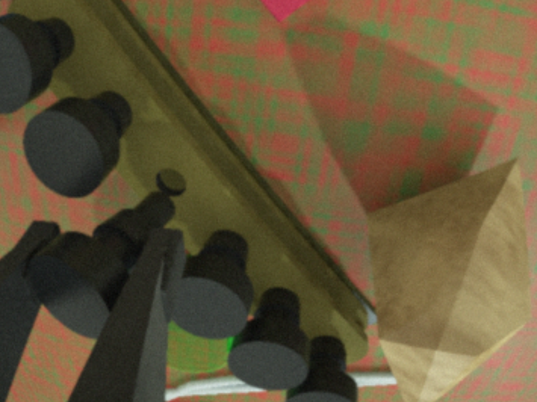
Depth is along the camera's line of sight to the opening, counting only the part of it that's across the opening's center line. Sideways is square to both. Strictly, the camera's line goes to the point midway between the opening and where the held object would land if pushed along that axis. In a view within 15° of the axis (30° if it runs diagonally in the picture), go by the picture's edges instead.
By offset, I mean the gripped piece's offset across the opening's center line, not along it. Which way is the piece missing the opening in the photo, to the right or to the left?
It's missing it to the right.
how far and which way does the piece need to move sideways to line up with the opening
1.4 mm left
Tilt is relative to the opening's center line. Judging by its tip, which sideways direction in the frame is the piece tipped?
Right
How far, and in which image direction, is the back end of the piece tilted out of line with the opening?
8.6° to the left
